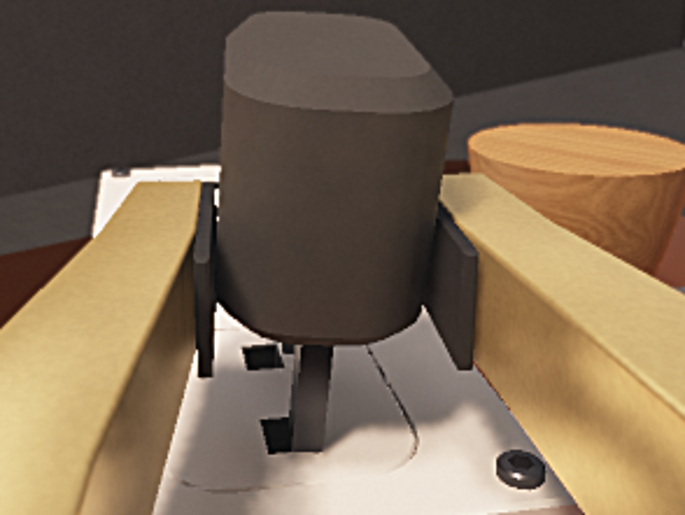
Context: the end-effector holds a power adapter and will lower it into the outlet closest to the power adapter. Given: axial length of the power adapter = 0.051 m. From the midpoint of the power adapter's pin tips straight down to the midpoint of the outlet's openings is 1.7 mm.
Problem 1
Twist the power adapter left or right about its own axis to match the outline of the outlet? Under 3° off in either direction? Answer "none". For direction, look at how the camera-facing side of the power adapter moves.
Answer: right

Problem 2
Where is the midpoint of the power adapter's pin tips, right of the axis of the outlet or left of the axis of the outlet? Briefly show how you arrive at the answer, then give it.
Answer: Lower end at [298, 387], outlet at [273, 392]
Gap along the axis ≈ 1.7 mm
Pushed straight in, it lands at [298, 398]
Its miss has a component of 25.8 px right
Scale that way ≈ 6.82 px/mm
Offset = 25.8 / 6.82 = 3.8 mm
Final answer: right

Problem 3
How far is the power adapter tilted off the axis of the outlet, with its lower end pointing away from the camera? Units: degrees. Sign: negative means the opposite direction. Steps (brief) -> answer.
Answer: If it were straight, the power adapter would be seen about 60° from end-on
It's seen about 54° from end-on
Its rear end leans 60 - 54 = 6° toward the camera, so its lower end points away from the camera
Final answer: 6

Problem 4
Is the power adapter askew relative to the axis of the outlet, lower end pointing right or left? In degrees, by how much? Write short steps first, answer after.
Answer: Lower end at [298, 387]
50 mm back along its center line: [330, 50]
If it were straight, that would be at [297, 42]
The difference has a component of 30.6 px right
At about 7.87 px/mm, that's 30.6 / 7.87 = 3.9 mm
Its rear end leans asin(3.9 / 50) = 4° that way, so its lower end points left
Final answer: left, 4°

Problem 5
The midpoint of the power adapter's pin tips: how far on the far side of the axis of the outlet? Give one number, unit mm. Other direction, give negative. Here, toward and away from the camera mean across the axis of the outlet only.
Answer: -1.8
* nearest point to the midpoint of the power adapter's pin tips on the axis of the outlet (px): [272, 381]
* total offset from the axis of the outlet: 4.2 mm
